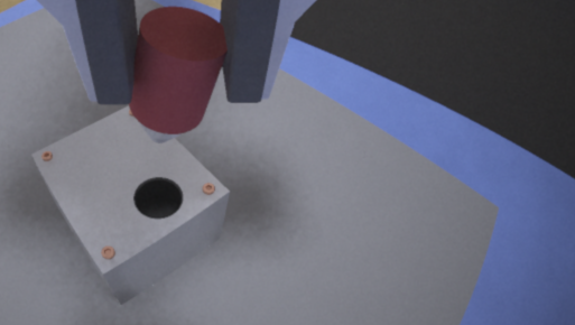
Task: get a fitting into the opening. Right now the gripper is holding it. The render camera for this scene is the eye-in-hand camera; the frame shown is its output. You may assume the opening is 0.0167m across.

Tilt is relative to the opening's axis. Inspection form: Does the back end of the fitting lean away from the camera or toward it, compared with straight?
The back end leans 4° toward the camera.
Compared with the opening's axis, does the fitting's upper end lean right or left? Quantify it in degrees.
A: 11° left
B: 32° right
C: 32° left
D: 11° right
D
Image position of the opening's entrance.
(158, 197)
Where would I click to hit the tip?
(159, 135)
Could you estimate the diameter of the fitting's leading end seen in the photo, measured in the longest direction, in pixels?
20 px
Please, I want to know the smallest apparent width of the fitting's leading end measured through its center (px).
15 px
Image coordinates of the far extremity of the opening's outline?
(156, 178)
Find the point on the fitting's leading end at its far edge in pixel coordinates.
(158, 127)
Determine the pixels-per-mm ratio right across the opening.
2.8
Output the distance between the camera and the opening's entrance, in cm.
13.3 cm
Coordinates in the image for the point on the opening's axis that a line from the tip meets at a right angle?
(152, 136)
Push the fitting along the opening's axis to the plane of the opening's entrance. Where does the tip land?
(163, 196)
